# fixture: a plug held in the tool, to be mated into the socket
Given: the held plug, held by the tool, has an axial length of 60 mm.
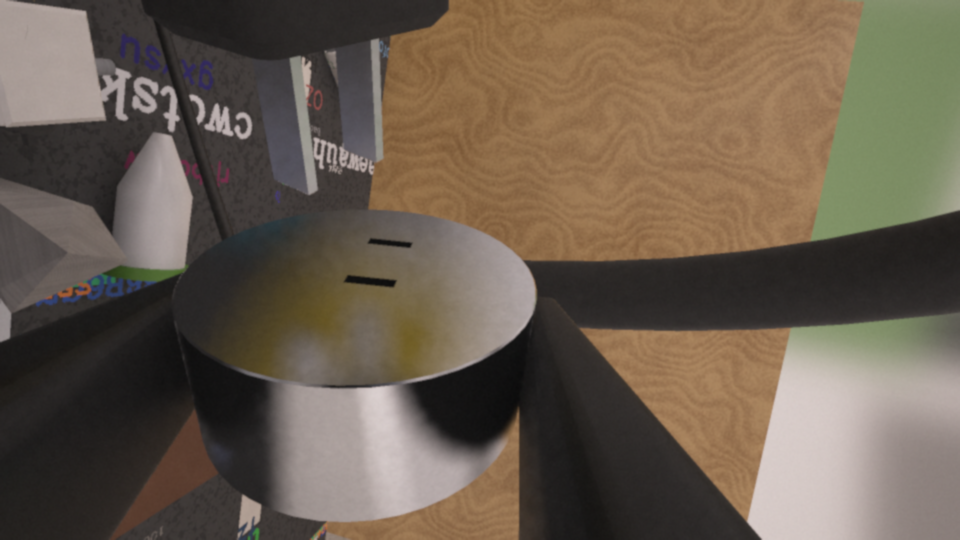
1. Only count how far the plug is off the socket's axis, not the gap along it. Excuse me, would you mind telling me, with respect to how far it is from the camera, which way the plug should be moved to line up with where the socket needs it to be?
Nearer the camera
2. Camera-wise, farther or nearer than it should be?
Farther
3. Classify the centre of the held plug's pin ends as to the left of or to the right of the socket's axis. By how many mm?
6.5 mm left
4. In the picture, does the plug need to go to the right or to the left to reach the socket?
It needs to go to the right.
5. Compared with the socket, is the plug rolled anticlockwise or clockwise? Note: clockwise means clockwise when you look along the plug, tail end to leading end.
Clockwise
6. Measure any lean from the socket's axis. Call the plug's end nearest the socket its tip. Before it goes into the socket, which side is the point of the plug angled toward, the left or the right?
It's angled toward the right.
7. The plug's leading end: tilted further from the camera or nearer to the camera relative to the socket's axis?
Further
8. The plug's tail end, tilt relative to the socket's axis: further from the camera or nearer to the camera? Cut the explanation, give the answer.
Nearer
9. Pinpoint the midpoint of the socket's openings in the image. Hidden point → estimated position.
(381, 260)
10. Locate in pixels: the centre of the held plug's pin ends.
(332, 170)
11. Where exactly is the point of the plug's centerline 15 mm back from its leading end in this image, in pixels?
(320, 56)
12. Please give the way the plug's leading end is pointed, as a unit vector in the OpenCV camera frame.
[-0.08, 0.80, 0.60]
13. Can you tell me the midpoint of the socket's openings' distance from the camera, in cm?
7.6 cm
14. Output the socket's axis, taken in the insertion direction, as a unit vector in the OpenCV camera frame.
[-0.09, 0.88, 0.47]
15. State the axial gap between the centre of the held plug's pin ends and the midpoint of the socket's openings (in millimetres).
12.9
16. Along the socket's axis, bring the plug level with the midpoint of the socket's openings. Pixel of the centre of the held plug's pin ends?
(336, 254)
